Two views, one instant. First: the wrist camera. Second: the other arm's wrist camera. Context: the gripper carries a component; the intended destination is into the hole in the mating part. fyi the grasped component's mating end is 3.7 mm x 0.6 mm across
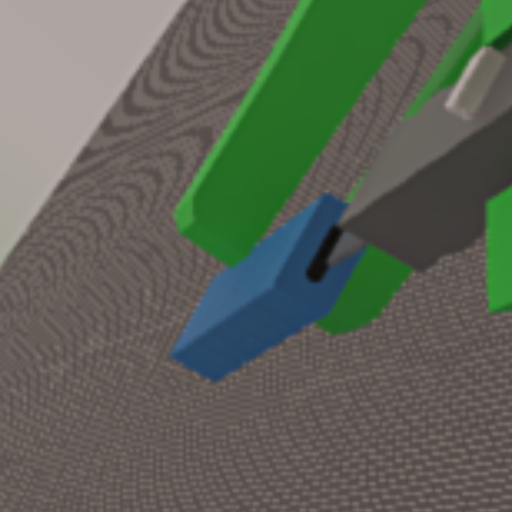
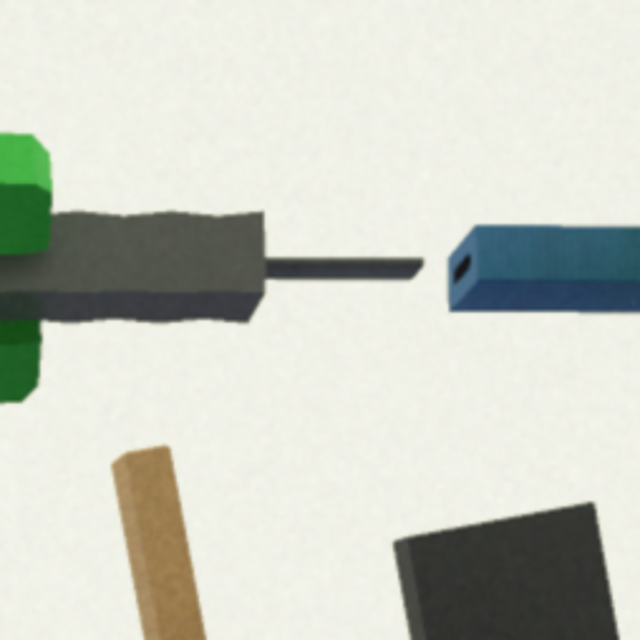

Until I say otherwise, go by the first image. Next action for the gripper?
It's lined up and straight, so guide it straight in.
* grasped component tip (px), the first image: (343, 242)
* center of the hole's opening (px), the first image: (326, 253)
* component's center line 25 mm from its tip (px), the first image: (494, 142)
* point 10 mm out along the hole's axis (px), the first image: (378, 218)
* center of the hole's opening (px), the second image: (461, 269)
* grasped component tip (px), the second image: (418, 269)
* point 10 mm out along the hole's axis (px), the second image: (326, 267)
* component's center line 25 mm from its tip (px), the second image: (77, 268)
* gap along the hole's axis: 3.2 mm
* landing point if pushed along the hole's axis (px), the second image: (462, 269)
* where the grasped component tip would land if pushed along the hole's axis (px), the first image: (327, 253)
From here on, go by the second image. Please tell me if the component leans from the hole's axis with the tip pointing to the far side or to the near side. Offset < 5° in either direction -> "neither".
neither
